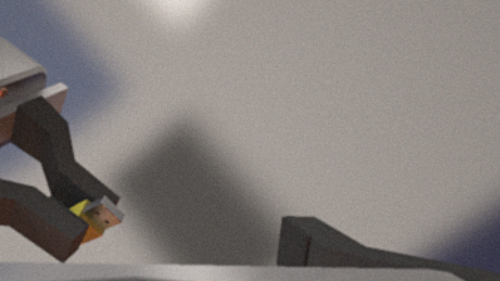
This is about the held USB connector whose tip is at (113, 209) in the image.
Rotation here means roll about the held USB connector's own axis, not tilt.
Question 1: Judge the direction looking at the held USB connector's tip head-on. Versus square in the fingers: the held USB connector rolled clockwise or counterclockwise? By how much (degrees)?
counterclockwise, 17°

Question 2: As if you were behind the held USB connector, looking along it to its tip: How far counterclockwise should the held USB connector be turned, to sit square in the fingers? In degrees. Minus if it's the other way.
17

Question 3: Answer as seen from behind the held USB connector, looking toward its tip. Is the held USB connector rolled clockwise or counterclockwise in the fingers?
clockwise

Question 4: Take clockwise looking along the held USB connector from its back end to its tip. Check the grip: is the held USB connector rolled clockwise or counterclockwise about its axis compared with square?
clockwise
